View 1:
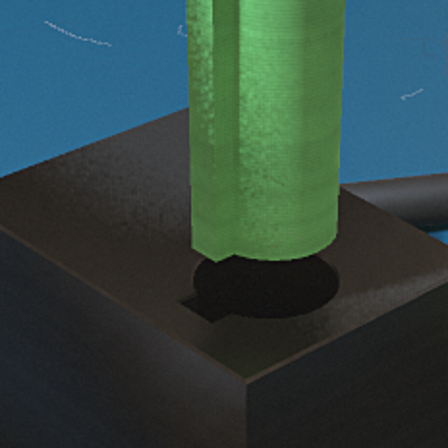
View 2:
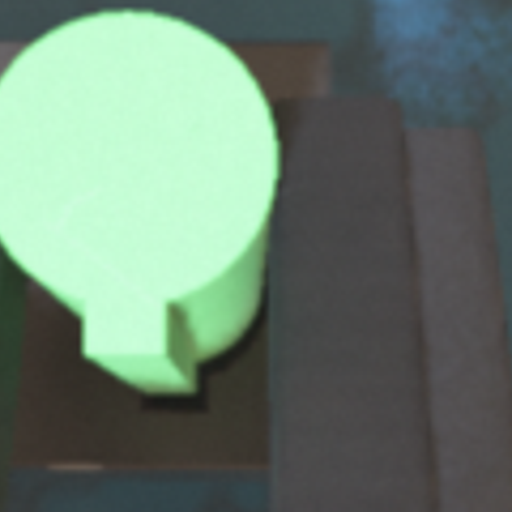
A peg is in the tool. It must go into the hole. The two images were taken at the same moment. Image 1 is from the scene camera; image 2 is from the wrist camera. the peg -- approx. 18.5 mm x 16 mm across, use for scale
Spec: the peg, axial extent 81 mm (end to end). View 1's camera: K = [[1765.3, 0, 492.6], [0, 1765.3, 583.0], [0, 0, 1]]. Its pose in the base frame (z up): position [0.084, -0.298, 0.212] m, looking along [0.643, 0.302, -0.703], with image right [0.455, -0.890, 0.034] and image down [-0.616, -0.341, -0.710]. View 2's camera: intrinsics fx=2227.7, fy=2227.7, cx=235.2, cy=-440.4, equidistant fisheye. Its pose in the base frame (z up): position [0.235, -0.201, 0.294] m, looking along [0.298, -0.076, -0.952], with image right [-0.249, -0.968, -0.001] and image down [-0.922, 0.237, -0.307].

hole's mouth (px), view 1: [265, 278]
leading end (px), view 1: [270, 225]
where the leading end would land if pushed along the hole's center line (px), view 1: [270, 276]
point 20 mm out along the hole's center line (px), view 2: [166, 272]
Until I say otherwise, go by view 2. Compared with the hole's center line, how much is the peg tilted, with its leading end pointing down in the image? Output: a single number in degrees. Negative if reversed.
0
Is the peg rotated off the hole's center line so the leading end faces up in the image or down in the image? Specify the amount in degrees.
0 degrees
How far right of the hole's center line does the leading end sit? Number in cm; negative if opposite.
0.01
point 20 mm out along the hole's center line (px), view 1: [267, 127]
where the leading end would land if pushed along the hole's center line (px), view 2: [174, 282]
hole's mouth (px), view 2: [173, 289]
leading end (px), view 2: [172, 276]
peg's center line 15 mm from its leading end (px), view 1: [271, 109]
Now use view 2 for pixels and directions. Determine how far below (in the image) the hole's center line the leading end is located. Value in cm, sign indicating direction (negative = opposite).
-0.06
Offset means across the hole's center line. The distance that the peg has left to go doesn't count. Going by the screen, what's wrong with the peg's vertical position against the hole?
It's high
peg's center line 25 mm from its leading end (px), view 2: [162, 251]
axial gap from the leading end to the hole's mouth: 0.71 cm
